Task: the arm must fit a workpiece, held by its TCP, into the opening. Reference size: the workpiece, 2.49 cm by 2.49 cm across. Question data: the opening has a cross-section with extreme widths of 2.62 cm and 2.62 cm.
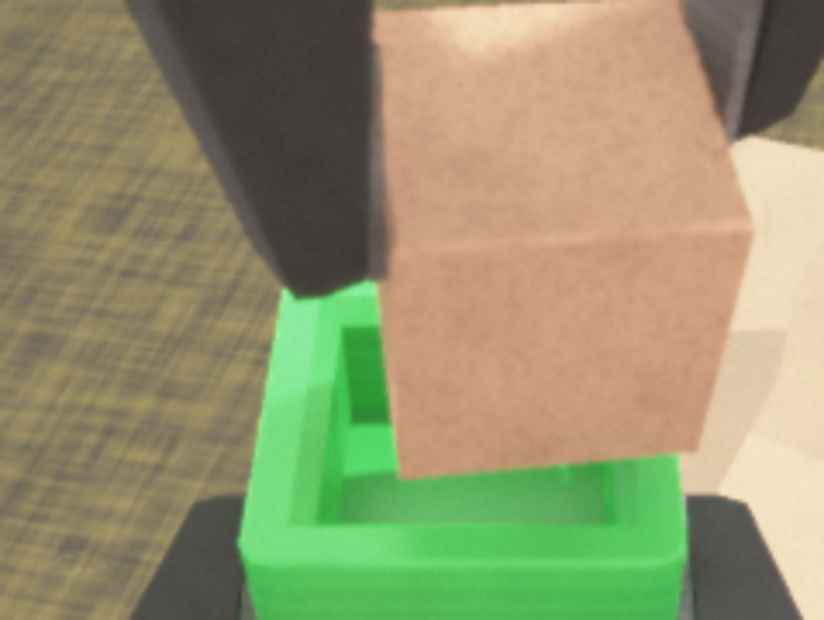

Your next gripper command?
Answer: Tilt the workpiece's back end 3° left and 8° to the far side, pivoting on its leading end. Twist it 9° clockwise, as seen from its back end. Shift the workpiece 5.4 mm left and 2.1 mm to the far side. Then push it straight in.

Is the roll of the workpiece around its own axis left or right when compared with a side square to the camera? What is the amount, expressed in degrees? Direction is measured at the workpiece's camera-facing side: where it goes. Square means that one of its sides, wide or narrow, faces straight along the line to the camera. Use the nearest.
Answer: 12° right

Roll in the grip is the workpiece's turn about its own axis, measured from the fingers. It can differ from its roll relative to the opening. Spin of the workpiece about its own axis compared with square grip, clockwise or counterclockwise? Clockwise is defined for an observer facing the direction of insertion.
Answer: Clockwise
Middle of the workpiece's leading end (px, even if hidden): [527, 353]
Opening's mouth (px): [468, 402]
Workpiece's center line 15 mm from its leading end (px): [537, 231]
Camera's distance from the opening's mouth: 13.2 cm
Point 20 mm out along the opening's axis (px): [460, 229]
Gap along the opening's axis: 8.0 mm
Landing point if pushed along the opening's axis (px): [527, 418]
